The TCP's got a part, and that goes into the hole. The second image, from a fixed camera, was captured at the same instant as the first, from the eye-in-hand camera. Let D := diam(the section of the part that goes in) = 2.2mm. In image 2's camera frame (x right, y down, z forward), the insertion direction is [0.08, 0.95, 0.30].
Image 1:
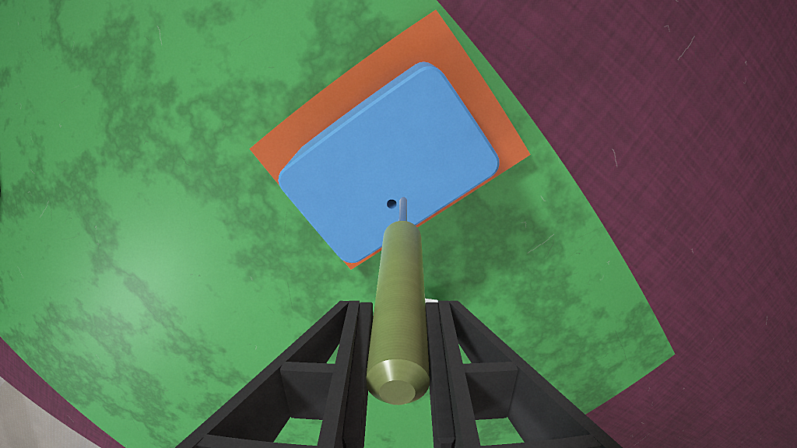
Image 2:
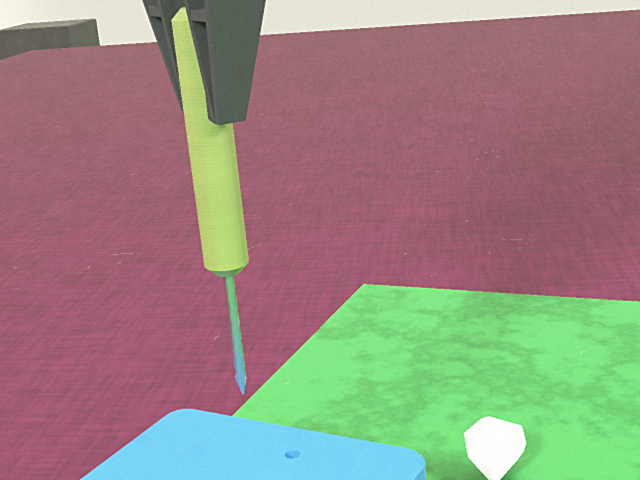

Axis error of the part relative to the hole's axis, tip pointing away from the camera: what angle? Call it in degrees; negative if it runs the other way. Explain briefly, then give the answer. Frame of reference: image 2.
If it were straight, the part would be seen about 65° from end-on
It's seen about 63° from end-on
Its rear end leans 65 - 63 = 2° toward the camera, so its tip points away from the camera
Answer: 2
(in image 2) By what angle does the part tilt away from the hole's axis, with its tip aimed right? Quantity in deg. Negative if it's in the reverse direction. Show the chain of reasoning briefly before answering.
Tip at [243, 393]
50 mm back along its center line: [213, 162]
If it were straight, that would be at [217, 160]
The difference has a component of 3.3 px left
At about 5.19 px/mm, that's 3.3 / 5.19 = 0.6 mm
Its rear end leans asin(0.6 / 50) = 1° that way, so its tip points right
Answer: 1
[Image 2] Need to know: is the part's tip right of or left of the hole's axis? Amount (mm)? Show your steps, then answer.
Tip at [243, 393], hole at [292, 454]
Gap along the axis ≈ 15.3 mm
Pushed straight in, it lands at [250, 458]
Its miss has a component of 42.3 px left
Scale that way ≈ 4.68 px/mm
Offset = 42.3 / 4.68 = 9.0 mm
Answer: 9.0 mm left
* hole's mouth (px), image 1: [391, 204]
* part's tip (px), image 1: [403, 197]
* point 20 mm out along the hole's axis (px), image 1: [390, 228]
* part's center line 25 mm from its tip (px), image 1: [402, 231]
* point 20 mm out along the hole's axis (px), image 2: [284, 369]
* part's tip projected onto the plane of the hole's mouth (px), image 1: [403, 180]
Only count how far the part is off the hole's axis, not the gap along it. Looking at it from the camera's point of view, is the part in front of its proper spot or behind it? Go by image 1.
front
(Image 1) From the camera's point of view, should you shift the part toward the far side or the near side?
The far side
